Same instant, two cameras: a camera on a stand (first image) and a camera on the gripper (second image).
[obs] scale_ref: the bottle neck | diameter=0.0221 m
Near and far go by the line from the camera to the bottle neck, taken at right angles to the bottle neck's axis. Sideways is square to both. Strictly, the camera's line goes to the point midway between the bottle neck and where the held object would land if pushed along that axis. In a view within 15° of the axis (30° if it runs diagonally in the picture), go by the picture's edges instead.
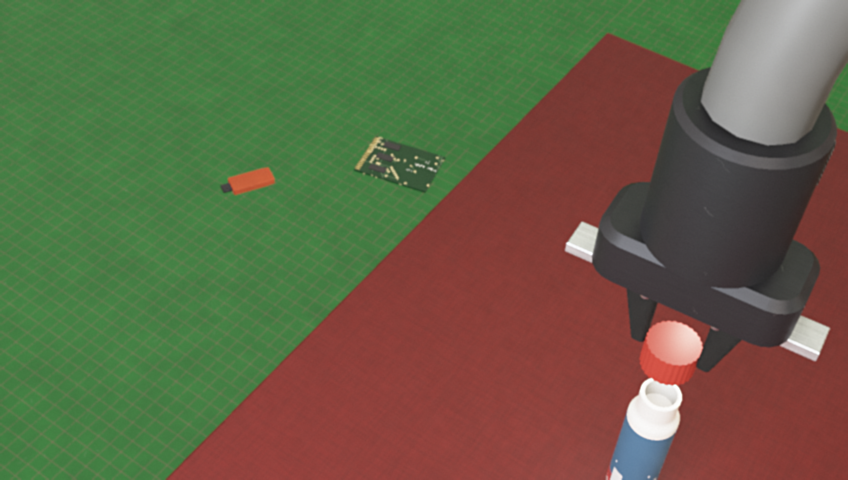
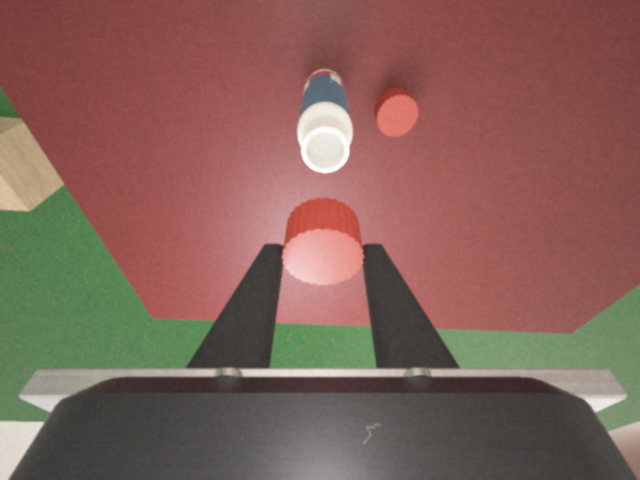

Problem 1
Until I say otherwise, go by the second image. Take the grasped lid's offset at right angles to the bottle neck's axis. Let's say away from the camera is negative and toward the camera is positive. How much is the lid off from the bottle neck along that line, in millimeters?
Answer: -11.9 mm

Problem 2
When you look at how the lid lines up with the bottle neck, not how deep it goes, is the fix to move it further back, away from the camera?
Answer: No

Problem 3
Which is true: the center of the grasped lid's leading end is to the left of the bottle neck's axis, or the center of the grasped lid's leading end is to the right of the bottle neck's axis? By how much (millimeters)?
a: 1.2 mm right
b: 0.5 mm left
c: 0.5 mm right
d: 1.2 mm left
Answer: d

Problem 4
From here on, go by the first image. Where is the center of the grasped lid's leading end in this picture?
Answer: [667, 363]

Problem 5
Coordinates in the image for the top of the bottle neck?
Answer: [661, 393]

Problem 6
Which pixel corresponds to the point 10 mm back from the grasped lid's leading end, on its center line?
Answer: [671, 351]

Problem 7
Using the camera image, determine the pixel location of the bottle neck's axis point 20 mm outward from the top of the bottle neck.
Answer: [669, 371]

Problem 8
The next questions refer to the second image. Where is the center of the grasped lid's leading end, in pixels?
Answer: [322, 227]

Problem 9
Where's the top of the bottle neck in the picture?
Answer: [325, 151]

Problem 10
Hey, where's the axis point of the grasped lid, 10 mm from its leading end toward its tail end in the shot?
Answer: [322, 245]

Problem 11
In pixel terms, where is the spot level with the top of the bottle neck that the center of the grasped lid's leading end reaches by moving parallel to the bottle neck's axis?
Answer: [322, 174]

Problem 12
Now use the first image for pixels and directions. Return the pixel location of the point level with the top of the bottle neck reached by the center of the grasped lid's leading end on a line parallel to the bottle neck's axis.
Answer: [651, 408]
